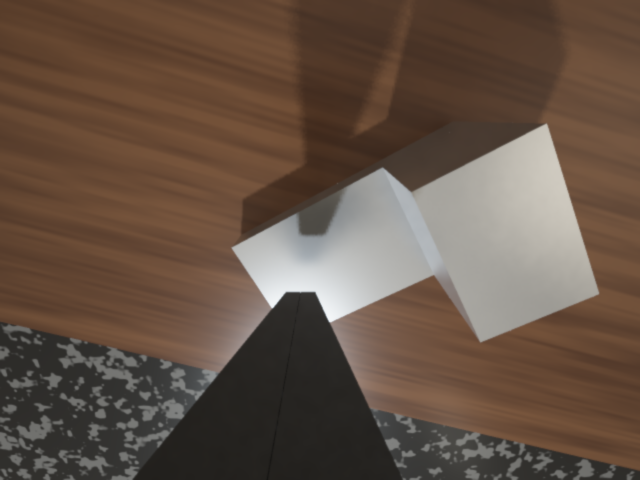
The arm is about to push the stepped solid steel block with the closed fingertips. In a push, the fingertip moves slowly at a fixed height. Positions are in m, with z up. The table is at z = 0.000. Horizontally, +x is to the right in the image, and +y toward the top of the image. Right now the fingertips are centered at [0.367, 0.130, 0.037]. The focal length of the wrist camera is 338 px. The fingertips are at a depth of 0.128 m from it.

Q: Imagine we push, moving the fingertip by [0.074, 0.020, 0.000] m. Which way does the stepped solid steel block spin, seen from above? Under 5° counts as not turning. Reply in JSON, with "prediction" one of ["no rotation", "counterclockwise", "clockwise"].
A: {"prediction": "counterclockwise"}
